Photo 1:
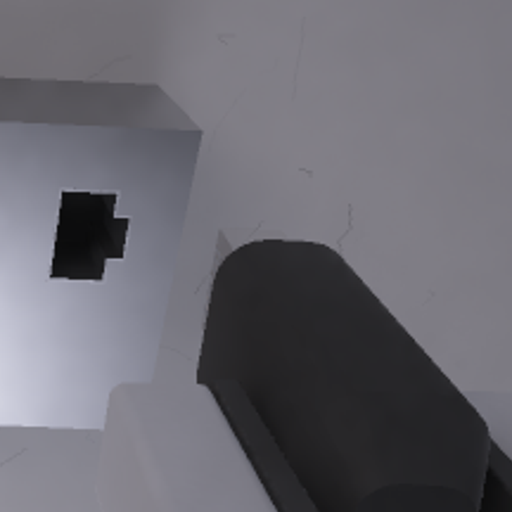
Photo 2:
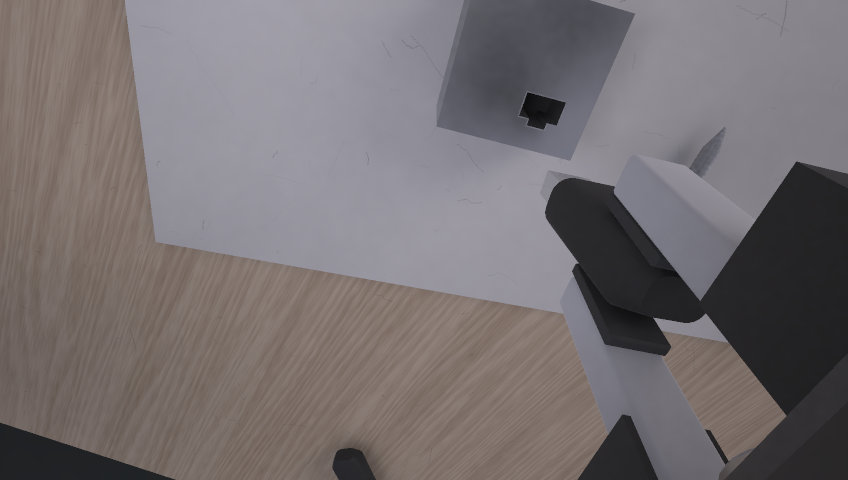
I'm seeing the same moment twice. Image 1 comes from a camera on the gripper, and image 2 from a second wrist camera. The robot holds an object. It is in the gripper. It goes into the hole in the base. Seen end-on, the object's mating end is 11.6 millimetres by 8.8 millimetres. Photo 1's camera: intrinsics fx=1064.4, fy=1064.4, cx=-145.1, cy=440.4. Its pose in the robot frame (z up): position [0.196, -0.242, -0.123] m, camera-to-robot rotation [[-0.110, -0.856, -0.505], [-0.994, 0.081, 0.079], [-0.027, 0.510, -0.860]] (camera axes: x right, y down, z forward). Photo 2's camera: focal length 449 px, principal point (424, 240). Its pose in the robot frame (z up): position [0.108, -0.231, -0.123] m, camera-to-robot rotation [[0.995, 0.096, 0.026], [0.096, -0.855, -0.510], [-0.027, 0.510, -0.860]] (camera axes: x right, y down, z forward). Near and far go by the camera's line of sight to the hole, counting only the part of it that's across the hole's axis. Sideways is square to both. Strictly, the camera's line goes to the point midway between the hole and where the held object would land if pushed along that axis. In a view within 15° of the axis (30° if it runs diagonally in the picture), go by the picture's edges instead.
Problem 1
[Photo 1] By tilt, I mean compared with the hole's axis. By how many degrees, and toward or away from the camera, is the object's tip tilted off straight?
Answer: 6 degrees, away from the camera.
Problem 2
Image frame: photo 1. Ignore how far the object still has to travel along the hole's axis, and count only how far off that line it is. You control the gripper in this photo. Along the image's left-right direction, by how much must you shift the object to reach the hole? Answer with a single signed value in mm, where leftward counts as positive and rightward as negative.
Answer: +13 mm
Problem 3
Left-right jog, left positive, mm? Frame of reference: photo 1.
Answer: 13 mm
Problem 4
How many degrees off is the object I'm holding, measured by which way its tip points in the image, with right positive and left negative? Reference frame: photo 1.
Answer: 3°
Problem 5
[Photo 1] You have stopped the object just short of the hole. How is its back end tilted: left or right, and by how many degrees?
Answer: Left, 3°
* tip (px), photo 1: (240, 279)
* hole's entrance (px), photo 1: (82, 236)
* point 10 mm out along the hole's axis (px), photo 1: (95, 263)
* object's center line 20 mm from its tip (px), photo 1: (280, 348)
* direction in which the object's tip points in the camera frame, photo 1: [0.13, -0.46, 0.88]
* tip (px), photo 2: (563, 185)
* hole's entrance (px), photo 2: (542, 109)
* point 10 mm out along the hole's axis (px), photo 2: (549, 118)
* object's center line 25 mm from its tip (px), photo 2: (600, 222)
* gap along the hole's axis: 27 mm
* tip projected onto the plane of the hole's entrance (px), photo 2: (543, 151)
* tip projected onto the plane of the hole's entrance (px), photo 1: (182, 202)
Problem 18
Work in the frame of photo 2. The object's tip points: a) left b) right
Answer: a
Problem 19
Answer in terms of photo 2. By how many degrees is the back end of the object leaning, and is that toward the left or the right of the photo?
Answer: 4°, toward the right.
